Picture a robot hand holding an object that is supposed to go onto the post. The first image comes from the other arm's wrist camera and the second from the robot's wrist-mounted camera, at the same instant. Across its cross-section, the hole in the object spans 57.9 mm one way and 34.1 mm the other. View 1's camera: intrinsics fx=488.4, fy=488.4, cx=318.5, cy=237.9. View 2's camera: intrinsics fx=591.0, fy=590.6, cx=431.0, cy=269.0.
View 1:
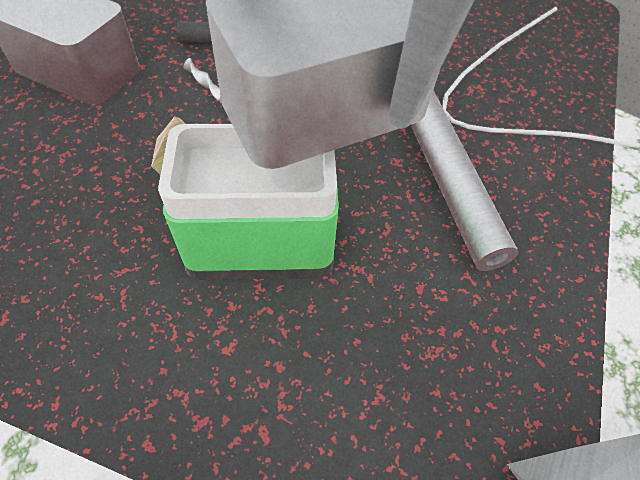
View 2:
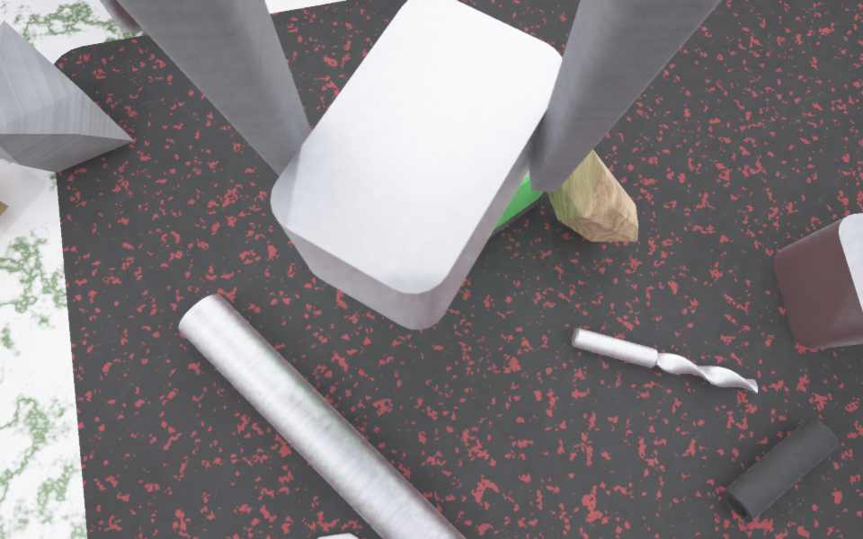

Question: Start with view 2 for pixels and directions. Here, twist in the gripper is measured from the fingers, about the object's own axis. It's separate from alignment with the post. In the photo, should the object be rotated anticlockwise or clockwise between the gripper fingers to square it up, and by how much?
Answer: It should be rotated 31° anticlockwise between the fingers.

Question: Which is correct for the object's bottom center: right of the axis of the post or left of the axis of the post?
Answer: left

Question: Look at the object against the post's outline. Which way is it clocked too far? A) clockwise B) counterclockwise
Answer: B

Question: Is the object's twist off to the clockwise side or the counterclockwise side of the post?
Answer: counterclockwise

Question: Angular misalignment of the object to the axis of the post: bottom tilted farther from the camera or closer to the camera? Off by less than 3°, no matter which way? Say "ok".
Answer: ok

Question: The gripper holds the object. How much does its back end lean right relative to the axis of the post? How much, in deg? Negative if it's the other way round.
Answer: -3

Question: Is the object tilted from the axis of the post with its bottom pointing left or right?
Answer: right

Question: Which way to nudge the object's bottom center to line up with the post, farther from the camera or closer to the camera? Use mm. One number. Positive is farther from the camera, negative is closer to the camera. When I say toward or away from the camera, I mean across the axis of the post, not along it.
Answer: 26

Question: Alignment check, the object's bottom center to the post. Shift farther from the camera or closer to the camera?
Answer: farther
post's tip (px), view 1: (249, 158)
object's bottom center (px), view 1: (324, 104)
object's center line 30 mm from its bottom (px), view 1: (331, 23)
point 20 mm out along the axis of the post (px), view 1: (243, 112)
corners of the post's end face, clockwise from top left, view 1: (170, 124), (332, 123), (337, 196), (156, 199)
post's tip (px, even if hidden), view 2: (468, 138)
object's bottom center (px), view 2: (424, 200)
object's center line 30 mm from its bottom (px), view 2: (423, 142)
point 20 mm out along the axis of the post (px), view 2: (476, 100)
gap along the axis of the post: 12 mm
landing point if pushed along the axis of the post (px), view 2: (423, 217)
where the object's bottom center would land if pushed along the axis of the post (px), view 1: (323, 132)
